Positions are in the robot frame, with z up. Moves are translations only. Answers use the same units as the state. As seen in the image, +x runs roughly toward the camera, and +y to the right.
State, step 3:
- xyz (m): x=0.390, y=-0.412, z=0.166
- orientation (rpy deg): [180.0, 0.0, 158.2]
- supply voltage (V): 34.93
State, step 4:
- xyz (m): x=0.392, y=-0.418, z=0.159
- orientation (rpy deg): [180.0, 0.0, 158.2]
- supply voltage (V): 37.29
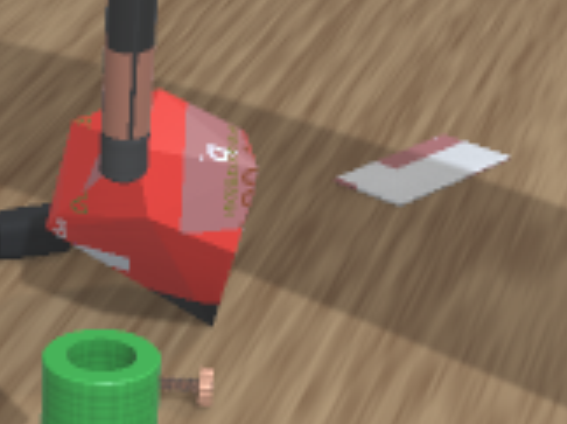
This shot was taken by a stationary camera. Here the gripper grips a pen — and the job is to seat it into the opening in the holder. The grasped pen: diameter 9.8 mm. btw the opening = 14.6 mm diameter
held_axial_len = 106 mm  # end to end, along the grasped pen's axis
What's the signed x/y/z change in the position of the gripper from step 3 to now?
x=0.002, y=-0.006, z=-0.007

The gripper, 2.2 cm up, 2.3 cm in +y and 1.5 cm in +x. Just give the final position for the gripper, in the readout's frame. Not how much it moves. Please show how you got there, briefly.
Now at x=0.392, y=-0.418, z=0.159
Move by x=0.015, y=0.023, z=0.022
x: 0.392 + 0.015 = 0.407
y: -0.418 + 0.023 = -0.395
z: 0.159 + 0.022 = 0.181
Answer: x=0.407, y=-0.395, z=0.181
